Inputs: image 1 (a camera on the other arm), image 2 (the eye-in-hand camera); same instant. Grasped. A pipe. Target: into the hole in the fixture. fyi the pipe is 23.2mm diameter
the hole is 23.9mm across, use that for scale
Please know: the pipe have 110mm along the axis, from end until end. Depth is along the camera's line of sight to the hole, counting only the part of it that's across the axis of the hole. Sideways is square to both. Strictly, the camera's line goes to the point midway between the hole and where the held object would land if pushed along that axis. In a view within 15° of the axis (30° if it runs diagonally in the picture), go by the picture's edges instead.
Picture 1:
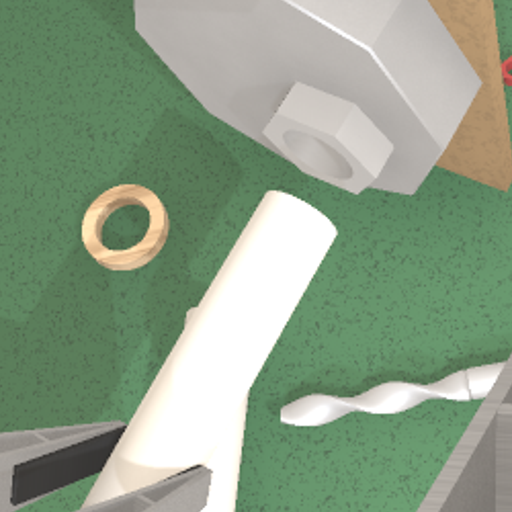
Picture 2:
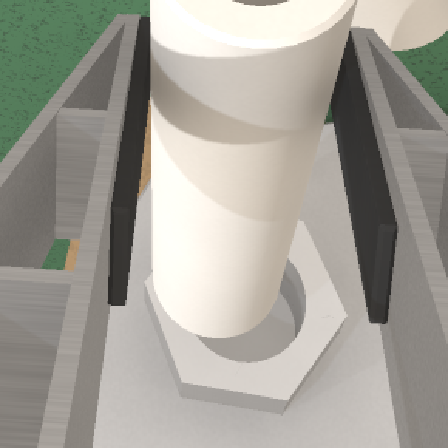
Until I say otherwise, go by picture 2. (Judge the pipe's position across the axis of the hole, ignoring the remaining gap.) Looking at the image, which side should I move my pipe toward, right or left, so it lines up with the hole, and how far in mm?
Right, 6.1 mm

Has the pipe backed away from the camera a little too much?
No
